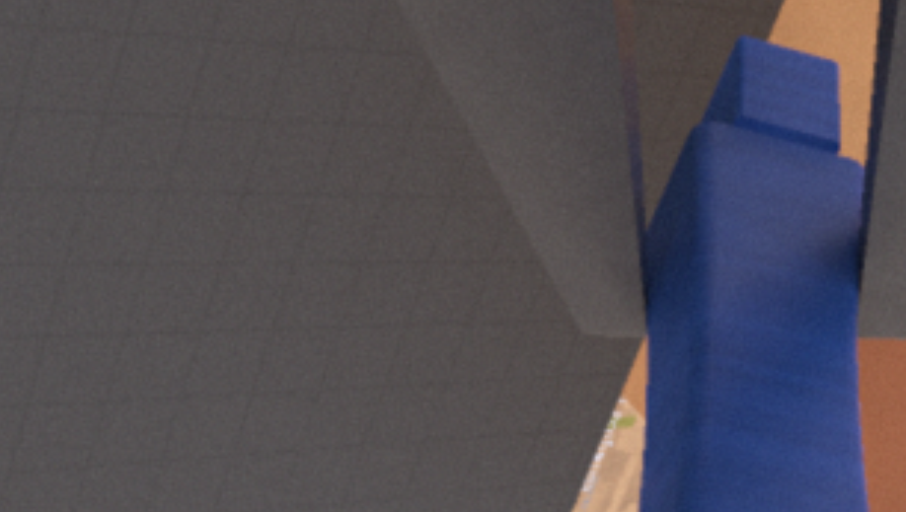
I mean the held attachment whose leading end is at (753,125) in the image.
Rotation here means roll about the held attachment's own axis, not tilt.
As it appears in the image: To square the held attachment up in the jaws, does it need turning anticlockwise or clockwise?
Anticlockwise
